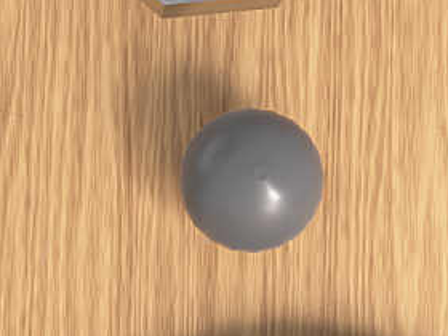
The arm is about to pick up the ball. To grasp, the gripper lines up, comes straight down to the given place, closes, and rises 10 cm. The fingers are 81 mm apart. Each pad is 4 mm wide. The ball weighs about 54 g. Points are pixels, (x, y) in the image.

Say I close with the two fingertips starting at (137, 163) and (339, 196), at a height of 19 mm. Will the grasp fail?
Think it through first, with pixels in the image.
Way in: clear.
The fingers overlap it by 36 mm from their tips.
Width at the pads: 55 mm
Once gripped, the pads press on it head-on.
Weight: about 54 g
Center of mass: (250, 180), 1 mm horizontally from the middle of where it's gripped
The pads can hold that.
Answer: No.
